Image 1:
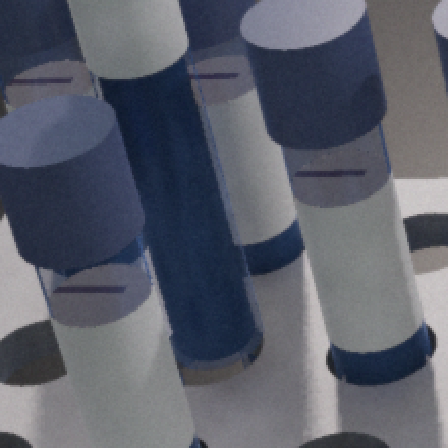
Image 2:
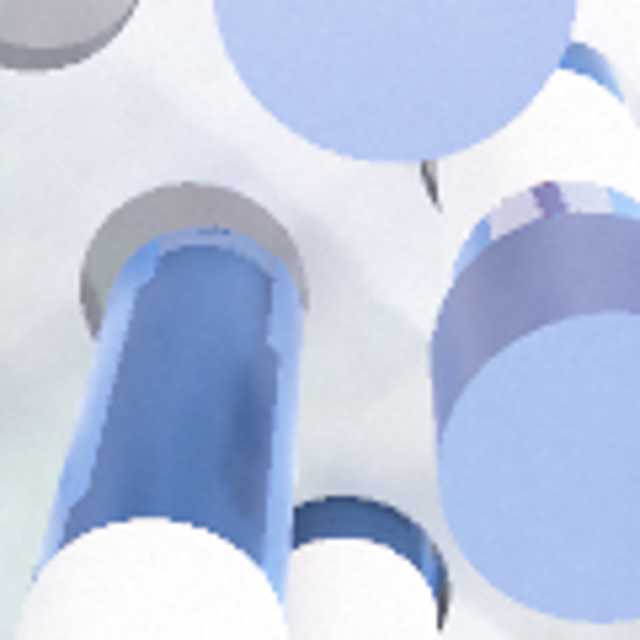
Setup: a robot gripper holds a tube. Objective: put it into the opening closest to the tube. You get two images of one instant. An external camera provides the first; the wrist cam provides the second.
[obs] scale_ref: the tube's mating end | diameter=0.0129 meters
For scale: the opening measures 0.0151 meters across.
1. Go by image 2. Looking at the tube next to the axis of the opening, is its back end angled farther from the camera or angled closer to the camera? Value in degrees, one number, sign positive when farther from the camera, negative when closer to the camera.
0
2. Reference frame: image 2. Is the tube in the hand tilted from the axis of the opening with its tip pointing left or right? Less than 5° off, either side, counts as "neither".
neither
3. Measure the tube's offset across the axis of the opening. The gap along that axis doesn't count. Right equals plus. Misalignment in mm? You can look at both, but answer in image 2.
1.1 mm
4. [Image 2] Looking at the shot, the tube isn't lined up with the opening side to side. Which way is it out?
Right
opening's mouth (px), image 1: (208, 351)
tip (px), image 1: (218, 343)
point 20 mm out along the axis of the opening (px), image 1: (174, 230)
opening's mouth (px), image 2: (193, 291)
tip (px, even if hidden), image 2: (206, 315)
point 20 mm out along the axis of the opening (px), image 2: (172, 406)
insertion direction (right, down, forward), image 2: [-0.01, -0.41, 0.91]
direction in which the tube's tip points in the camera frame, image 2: [-0.01, -0.41, 0.91]
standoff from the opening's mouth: 1.1 mm
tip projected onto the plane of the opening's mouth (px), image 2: (207, 309)
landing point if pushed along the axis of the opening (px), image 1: (219, 349)
